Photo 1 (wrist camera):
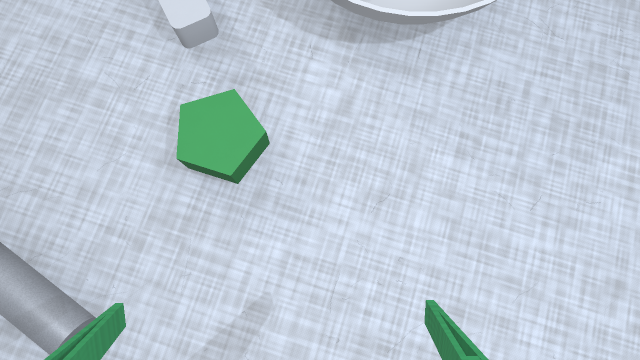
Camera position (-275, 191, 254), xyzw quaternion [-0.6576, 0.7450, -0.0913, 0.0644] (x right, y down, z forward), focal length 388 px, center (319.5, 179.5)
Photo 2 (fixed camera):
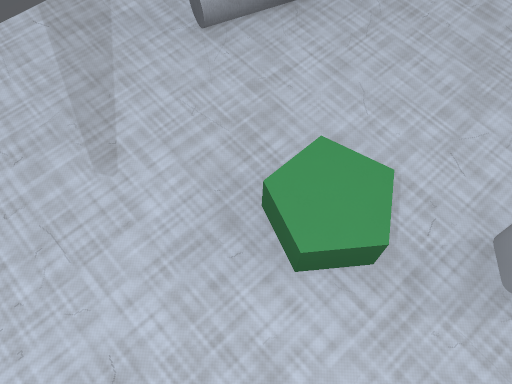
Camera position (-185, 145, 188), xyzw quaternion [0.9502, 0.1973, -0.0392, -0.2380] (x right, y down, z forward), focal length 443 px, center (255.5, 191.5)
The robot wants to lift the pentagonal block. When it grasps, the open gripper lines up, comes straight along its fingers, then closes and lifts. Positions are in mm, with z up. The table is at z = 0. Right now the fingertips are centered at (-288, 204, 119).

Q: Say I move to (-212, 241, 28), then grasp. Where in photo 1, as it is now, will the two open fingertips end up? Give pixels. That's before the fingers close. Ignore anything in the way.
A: (130, 171) and (297, 171)

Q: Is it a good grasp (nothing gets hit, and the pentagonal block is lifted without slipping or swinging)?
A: No

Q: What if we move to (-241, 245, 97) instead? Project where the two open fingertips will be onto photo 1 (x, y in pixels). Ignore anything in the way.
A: (44, 201) and (290, 200)

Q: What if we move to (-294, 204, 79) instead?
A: (168, 318) and (400, 315)

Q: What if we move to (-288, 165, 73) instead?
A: (261, 290) and (479, 288)

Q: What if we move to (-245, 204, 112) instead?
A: (131, 191) and (398, 190)

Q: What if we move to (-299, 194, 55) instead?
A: (206, 320) and (410, 318)

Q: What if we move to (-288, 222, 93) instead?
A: (108, 313) and (361, 310)

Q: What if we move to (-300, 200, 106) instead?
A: (152, 343) and (431, 339)
